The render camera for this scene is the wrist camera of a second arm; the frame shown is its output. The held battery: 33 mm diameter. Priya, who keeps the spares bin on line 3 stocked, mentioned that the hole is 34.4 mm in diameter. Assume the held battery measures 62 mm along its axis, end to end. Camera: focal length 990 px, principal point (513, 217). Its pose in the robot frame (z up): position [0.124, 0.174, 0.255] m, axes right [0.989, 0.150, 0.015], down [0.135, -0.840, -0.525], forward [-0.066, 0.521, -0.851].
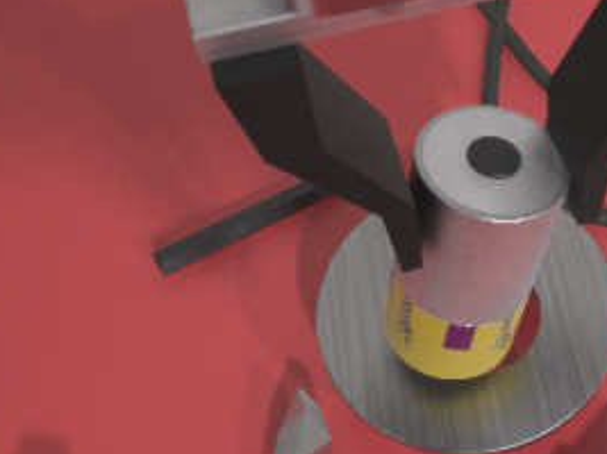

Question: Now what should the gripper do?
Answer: Swing the held battery's rear end 11.4° to the left and 7.9° toward the viewer, pivoting on its bottom. Shift the held battery 6.7 mm to the right and 4.3 mm away from the viewer. Then push it straight in.
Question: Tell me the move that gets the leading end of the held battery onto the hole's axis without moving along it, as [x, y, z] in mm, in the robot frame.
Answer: [5.5, 5.8, 0.0]
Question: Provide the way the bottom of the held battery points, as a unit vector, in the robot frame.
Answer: [-0.16, -0.18, -0.97]
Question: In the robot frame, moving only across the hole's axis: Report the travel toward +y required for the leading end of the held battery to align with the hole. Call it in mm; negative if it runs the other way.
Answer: 5.8
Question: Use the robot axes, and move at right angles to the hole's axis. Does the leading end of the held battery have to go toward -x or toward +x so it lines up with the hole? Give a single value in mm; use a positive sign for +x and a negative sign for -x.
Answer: 5.5
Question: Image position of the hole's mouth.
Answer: (474, 313)
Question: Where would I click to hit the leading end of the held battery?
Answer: (448, 323)
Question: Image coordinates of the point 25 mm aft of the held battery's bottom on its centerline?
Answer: (465, 264)
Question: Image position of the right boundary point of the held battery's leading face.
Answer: (512, 326)
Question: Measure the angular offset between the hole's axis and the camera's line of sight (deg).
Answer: 26.2
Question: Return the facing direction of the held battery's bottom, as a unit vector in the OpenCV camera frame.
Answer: [-0.20, 0.64, 0.74]
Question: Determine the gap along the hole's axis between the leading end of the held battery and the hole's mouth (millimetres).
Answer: 3.9
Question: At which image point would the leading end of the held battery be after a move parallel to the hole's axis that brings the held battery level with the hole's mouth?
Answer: (449, 330)
